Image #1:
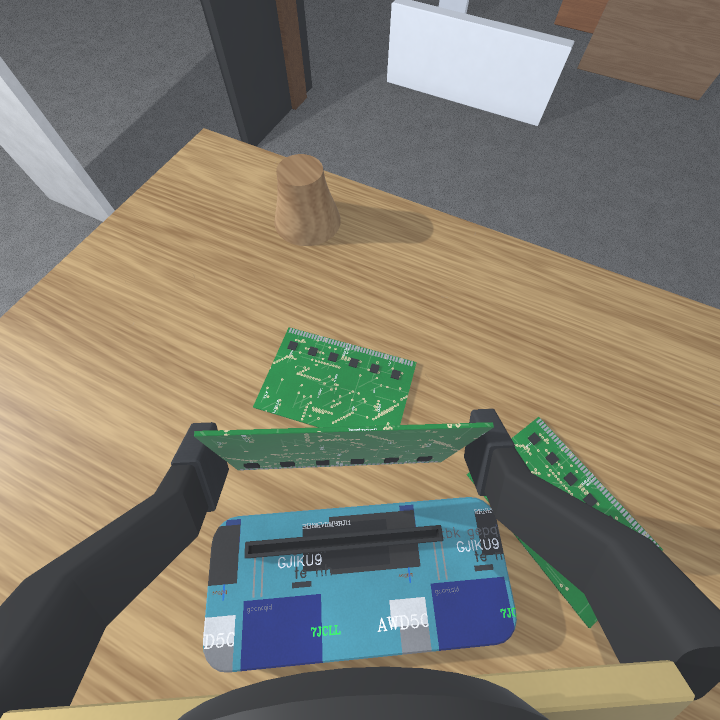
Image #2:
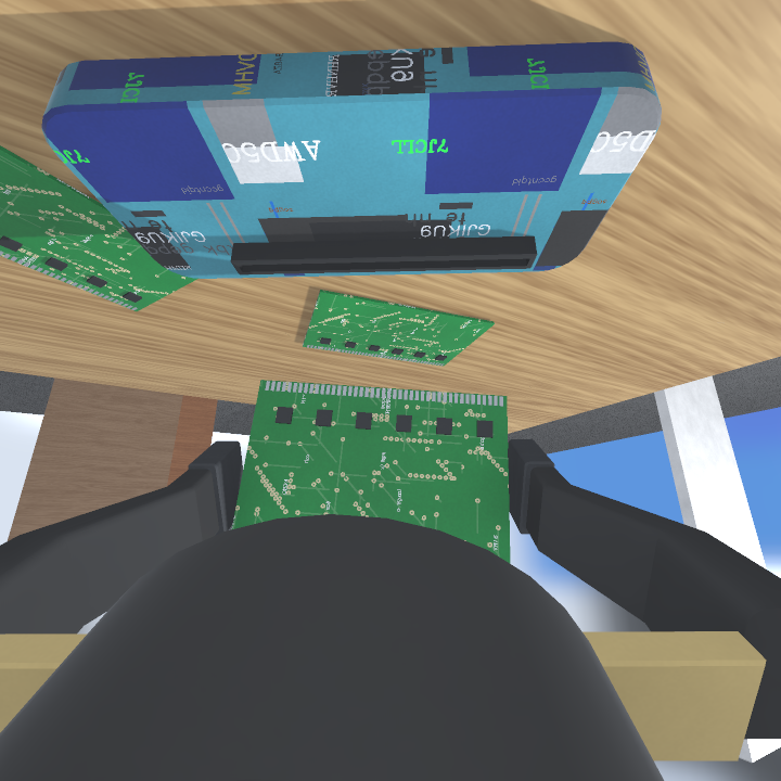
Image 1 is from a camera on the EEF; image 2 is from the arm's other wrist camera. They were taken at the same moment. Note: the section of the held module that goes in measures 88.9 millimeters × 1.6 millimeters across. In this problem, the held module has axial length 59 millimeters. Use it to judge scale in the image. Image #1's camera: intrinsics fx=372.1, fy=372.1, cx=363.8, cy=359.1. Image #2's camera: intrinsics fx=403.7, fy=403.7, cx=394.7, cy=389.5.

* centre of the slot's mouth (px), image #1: [344, 541]
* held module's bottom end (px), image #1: [342, 464]
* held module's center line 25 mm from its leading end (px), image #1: [345, 452]
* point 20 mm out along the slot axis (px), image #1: [343, 541]
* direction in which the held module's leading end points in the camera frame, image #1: [-0.09, 0.43, 0.90]
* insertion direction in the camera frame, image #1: [-0.02, 0.43, 0.90]
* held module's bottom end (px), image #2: [382, 388]
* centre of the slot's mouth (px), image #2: [383, 265]
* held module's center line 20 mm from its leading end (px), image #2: [378, 442]
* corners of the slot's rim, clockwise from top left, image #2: [239, 265], [529, 258], [525, 266], [243, 272]
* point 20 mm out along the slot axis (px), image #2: [382, 322]
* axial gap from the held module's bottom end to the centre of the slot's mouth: 30.1 mm
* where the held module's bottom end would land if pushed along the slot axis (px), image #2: [383, 314]
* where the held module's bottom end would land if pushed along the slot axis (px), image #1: [344, 474]

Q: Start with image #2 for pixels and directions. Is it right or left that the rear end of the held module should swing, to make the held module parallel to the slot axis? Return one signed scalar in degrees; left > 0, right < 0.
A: -4

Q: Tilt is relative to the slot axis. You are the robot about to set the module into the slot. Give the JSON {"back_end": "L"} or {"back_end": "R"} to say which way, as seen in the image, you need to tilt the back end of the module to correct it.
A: {"back_end": "R"}

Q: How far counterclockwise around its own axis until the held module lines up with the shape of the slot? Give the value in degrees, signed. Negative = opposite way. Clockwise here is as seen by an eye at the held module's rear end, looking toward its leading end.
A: 1

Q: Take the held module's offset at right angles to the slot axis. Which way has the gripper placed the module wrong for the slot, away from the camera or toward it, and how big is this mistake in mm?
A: Away from the camera, 30.7 mm.

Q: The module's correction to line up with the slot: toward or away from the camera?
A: Toward

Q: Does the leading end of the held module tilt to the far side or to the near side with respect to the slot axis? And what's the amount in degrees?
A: 0 degrees
